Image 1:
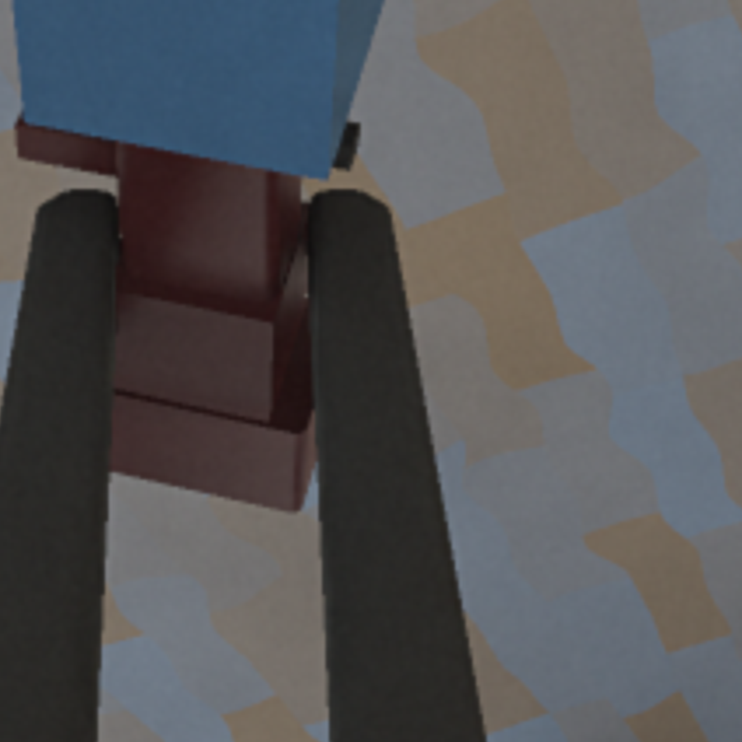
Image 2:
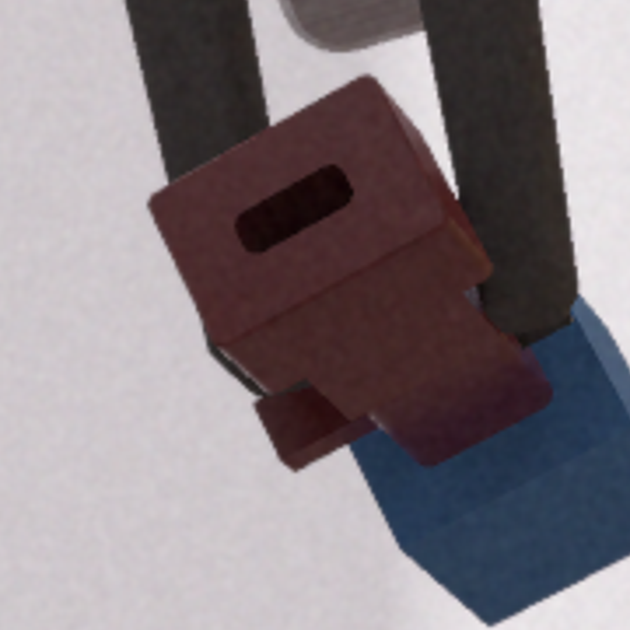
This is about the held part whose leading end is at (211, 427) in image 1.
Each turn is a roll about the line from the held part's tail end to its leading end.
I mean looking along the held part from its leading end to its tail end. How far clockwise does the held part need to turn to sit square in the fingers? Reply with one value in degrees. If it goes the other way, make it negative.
15
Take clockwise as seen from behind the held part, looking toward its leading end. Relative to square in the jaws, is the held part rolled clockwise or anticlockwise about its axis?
Clockwise
